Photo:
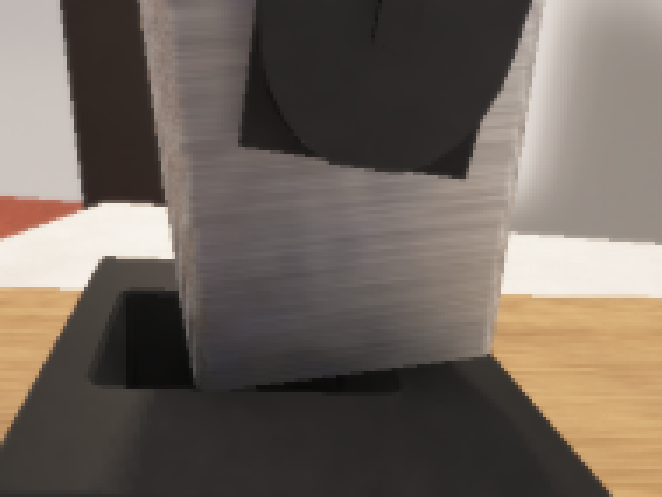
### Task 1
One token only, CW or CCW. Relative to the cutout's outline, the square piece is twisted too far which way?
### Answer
CCW
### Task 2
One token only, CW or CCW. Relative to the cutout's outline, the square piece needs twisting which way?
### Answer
CW
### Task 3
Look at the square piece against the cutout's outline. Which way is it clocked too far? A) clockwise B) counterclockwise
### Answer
B
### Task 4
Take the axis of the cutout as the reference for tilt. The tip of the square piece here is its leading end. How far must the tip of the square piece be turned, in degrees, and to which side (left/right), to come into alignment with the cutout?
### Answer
6 degrees, left
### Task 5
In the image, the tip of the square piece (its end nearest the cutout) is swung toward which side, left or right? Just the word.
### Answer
right
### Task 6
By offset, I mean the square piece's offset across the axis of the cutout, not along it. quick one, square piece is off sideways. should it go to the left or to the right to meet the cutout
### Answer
to the left
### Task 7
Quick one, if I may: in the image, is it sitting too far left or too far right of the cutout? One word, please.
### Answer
right
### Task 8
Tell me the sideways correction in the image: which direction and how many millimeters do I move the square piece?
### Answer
Left, 8.4 mm
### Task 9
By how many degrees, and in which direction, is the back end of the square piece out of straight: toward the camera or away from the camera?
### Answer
7°, toward the camera
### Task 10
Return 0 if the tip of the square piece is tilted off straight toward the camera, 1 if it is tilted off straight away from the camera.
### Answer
1
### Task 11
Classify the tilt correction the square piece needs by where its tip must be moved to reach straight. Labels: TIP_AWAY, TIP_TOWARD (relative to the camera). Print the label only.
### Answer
TIP_TOWARD
